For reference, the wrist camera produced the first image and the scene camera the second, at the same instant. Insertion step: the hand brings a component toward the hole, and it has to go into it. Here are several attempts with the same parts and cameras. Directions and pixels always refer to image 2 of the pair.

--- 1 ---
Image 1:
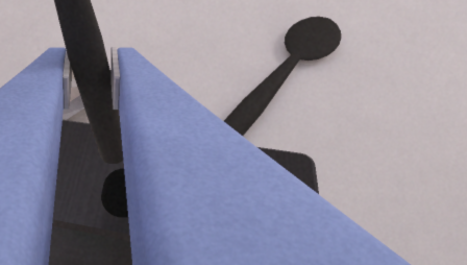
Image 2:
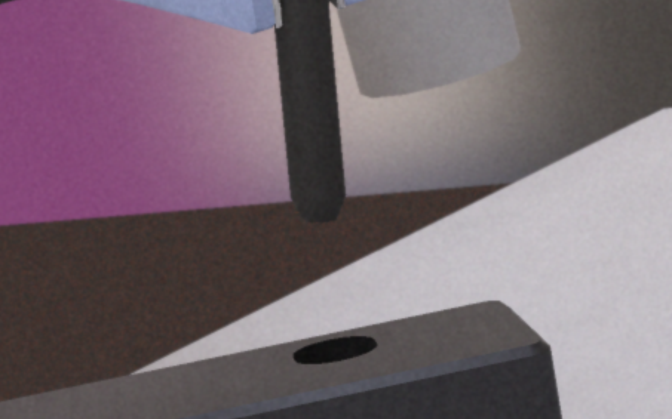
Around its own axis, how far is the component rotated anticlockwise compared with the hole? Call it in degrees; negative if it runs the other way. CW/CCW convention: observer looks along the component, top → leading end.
13
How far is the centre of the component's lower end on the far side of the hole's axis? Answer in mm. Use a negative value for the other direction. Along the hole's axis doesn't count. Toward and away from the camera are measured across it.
0.1
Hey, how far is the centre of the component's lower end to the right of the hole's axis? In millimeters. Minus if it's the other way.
1.8
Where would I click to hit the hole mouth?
[334, 349]
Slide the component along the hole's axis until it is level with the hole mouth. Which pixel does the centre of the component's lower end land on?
[344, 347]

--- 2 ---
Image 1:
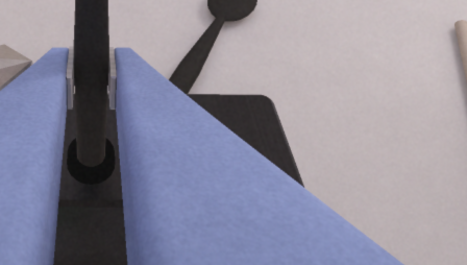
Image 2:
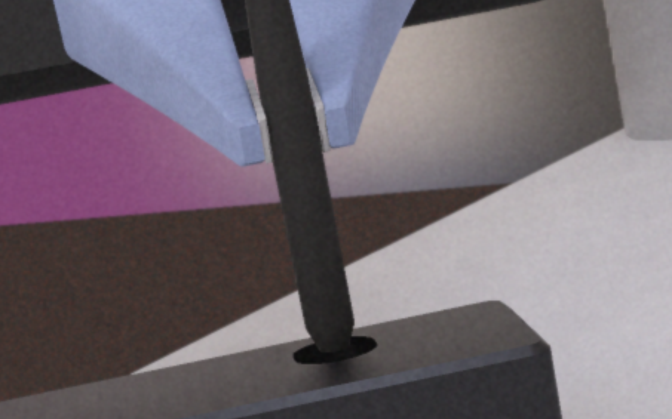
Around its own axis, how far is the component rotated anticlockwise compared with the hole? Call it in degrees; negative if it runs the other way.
0
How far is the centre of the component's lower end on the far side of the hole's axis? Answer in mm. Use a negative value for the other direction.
0.0
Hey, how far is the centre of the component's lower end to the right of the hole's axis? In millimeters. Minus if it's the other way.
0.0
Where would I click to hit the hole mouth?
[334, 349]
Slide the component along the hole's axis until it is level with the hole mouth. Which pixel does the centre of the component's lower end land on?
[334, 349]

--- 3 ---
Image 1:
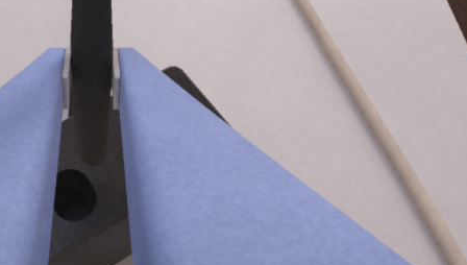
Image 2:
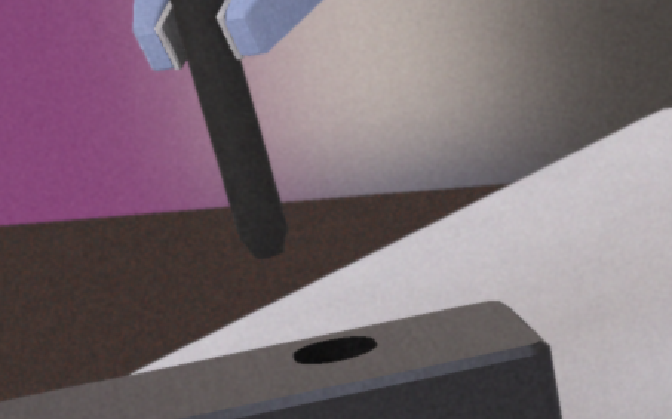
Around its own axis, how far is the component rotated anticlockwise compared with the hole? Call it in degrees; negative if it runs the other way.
0
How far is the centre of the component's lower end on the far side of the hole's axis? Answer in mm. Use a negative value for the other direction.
-0.9
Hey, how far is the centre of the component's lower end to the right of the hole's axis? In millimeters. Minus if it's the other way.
-7.8
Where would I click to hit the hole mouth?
[334, 349]
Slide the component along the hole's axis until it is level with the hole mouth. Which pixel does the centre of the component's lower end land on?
[290, 359]

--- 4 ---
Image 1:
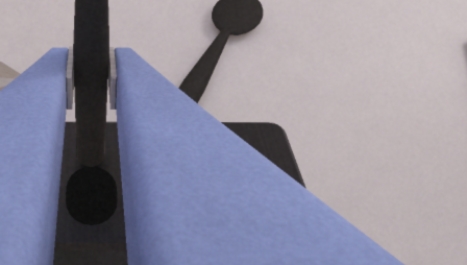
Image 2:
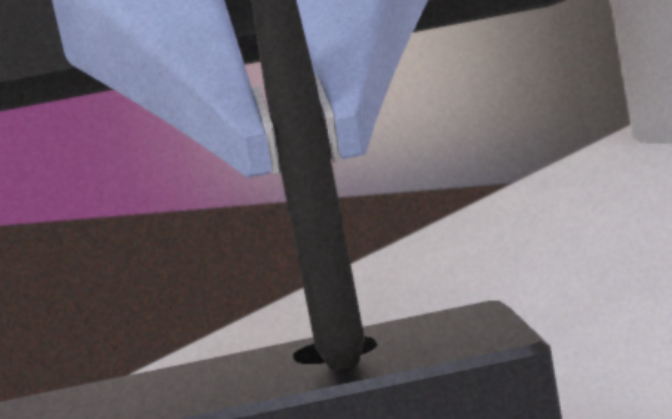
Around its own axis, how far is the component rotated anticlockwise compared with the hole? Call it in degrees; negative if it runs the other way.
-3
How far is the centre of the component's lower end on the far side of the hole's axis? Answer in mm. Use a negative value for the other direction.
-12.0
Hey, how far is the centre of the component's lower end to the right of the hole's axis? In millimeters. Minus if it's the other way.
1.1
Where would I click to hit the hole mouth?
[334, 349]
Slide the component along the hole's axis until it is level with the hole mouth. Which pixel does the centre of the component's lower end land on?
[344, 364]
